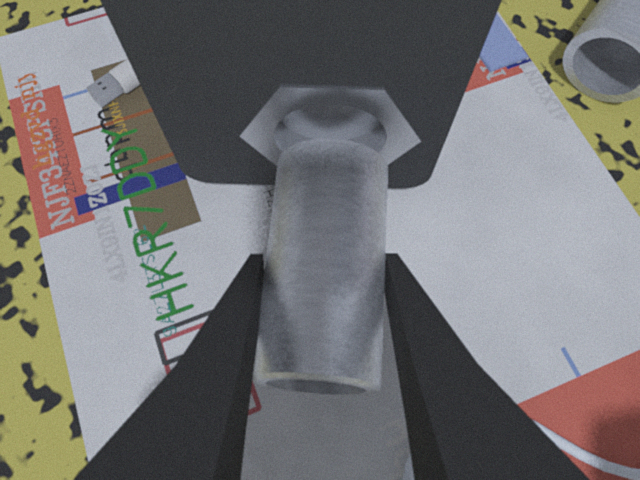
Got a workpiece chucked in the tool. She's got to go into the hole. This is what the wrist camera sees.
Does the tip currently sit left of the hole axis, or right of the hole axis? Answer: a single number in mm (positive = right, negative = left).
+1.1
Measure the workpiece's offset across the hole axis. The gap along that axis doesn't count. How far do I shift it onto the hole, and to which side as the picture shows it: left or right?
1.1 mm to the left
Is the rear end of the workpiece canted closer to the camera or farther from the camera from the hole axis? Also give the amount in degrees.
0°
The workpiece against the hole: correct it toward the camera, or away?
toward the camera
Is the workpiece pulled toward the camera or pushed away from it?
pushed
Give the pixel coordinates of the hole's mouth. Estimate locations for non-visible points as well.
(330, 138)
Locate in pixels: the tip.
(332, 169)
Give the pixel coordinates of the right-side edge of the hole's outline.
(386, 140)
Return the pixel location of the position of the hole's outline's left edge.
(274, 137)
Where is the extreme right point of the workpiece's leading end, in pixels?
(387, 172)
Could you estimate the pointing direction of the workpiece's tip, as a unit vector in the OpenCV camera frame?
[0.08, -0.92, 0.38]
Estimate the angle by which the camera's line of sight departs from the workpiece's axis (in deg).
60°
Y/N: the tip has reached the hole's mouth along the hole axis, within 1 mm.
No
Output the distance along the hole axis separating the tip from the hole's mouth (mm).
9.7 mm
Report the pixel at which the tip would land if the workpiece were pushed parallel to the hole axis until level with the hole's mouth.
(333, 144)
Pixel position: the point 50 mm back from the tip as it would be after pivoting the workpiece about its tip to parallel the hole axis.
(329, 315)
